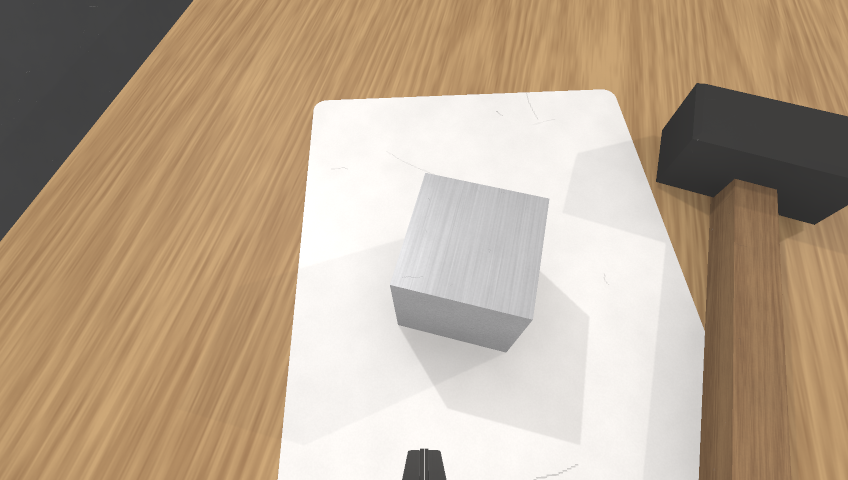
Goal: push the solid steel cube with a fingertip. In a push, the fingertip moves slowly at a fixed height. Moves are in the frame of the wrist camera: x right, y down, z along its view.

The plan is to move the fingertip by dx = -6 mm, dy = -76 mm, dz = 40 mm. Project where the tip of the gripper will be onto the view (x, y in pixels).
(411, 255)

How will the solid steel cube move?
It slides, and turns clockwise by about 35° (seen from above).

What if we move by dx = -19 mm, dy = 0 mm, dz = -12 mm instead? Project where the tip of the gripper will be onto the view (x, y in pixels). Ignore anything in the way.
(371, 475)
